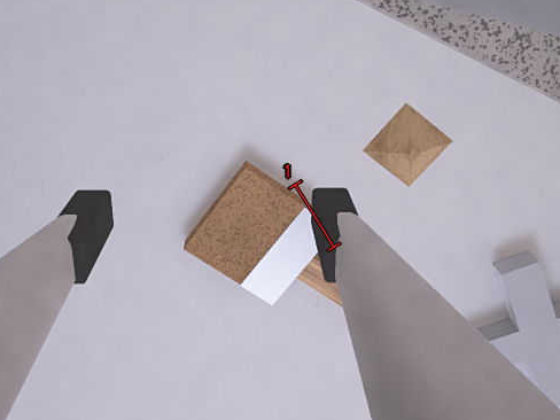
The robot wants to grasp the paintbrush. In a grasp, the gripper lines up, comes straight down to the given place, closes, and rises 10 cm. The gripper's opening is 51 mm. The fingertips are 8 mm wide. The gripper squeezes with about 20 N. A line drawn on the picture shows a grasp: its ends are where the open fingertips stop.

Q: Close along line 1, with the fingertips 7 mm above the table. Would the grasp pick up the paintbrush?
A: No.
